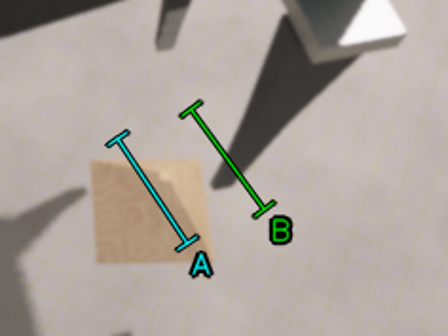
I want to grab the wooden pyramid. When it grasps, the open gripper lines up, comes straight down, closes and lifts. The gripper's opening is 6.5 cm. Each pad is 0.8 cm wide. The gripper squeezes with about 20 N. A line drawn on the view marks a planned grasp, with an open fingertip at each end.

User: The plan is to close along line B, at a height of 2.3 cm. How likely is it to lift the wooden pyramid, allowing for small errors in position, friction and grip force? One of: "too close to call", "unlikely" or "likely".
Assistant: unlikely
